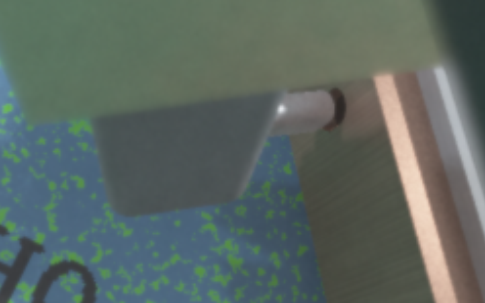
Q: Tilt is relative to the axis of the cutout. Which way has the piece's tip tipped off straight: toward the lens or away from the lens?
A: Away from the lens, by 11°.
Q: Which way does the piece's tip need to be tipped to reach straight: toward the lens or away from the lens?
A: Toward the lens, by 11°.
